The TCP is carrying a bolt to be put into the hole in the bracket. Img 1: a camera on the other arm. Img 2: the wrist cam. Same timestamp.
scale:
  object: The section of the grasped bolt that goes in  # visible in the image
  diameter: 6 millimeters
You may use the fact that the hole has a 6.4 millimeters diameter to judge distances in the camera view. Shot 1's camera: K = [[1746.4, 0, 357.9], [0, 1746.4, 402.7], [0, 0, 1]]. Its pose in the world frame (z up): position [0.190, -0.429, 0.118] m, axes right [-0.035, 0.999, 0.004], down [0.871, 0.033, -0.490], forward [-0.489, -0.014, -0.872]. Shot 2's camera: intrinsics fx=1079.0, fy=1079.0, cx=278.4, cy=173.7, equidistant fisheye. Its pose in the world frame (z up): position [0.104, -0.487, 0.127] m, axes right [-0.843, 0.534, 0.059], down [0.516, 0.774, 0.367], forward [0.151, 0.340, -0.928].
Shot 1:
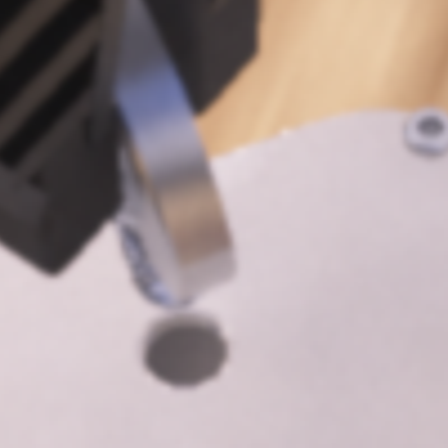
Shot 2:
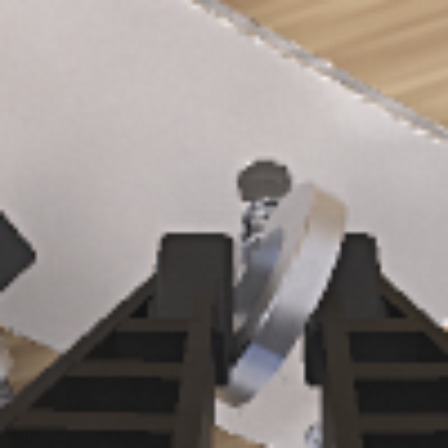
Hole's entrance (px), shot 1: [185, 347]
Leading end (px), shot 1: [174, 273]
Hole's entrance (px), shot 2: [264, 186]
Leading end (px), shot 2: [268, 221]
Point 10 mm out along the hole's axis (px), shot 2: [268, 221]
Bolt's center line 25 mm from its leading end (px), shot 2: [267, 328]
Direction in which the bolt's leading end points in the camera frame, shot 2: [0.00, -0.34, 0.94]
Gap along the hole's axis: 9.7 mm
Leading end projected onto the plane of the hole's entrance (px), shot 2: [264, 187]
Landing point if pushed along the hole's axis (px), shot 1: [186, 348]
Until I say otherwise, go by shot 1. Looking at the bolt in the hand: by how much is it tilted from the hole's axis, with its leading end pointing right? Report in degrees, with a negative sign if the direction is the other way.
3
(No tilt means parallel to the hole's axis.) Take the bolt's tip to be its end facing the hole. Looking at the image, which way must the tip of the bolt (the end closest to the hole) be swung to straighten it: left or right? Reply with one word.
left
